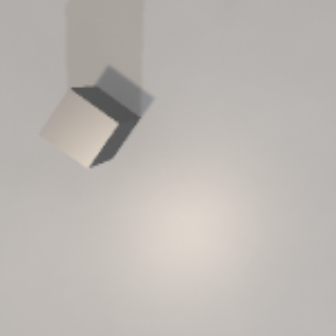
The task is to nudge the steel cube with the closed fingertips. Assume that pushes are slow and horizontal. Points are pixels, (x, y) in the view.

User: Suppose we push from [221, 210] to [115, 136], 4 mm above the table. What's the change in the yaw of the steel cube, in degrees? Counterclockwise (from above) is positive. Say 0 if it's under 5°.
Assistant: 0
